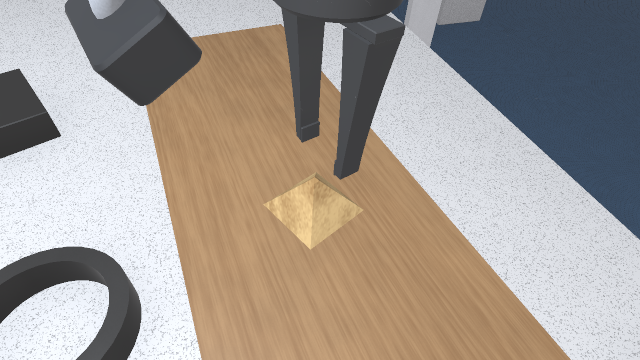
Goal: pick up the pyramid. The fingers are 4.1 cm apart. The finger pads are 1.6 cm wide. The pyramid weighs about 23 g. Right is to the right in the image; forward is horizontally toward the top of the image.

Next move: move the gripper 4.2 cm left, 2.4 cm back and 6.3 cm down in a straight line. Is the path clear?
No.
